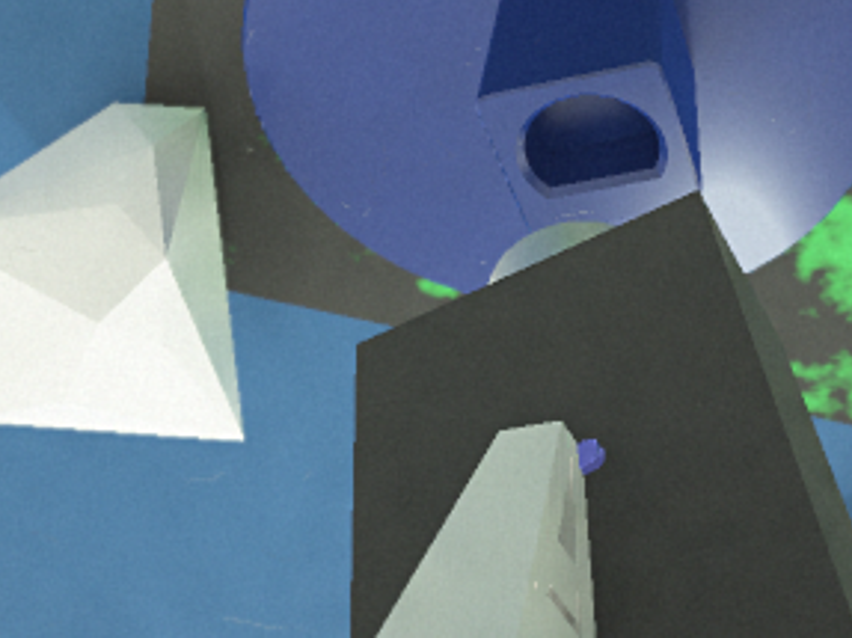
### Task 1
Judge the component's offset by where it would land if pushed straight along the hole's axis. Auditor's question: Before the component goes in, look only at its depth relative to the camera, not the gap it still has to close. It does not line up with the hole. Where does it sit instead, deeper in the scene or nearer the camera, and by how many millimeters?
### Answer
Nearer the camera, 5 mm

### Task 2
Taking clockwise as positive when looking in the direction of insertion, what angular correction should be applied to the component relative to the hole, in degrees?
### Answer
7°

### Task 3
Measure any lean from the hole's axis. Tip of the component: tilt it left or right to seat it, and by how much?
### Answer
Right by 13°

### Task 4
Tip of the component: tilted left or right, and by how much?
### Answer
Left by 13°

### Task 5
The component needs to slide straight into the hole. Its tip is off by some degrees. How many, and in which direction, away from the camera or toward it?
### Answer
2 degrees, toward the camera.

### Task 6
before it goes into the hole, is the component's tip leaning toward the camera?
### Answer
yes

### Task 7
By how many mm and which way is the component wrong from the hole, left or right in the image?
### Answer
1 mm left

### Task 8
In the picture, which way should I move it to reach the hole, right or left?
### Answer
right

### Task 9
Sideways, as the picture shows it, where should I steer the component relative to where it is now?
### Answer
Further right
